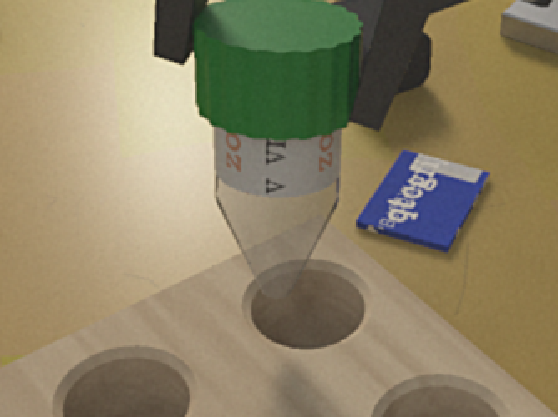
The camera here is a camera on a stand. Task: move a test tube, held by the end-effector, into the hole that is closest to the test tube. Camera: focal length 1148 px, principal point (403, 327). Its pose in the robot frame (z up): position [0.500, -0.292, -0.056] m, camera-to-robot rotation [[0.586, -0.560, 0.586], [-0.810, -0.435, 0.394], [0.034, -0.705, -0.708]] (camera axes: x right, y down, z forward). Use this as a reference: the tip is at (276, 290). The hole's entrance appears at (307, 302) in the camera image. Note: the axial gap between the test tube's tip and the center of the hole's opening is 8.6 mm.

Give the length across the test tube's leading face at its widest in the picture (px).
29 px
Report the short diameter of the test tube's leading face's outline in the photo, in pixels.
16 px
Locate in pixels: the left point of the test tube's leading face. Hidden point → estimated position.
(262, 290)
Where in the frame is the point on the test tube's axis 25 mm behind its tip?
(277, 170)
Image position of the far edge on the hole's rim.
(305, 264)
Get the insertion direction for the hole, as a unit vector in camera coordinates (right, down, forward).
[-0.03, 0.71, 0.71]
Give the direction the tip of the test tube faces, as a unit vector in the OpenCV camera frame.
[-0.07, 0.83, 0.56]
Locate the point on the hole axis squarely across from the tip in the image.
(306, 270)
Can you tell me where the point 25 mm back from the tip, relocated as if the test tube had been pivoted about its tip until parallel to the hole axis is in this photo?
(270, 185)
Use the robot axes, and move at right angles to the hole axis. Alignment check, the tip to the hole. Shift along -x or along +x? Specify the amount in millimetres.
+x, 7.8 mm
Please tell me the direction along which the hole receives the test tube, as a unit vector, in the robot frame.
[0.00, 0.00, -1.00]
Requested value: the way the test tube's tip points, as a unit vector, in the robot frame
[-0.18, -0.08, -0.98]
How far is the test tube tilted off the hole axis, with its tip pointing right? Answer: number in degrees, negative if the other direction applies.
-3
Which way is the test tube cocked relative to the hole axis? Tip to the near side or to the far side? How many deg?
near side, 11°
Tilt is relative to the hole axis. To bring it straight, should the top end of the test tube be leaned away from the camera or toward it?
Lean it 11 degrees toward the camera.
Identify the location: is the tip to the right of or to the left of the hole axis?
left
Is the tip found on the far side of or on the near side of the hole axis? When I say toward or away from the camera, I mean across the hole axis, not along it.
near side
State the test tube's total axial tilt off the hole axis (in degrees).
11°
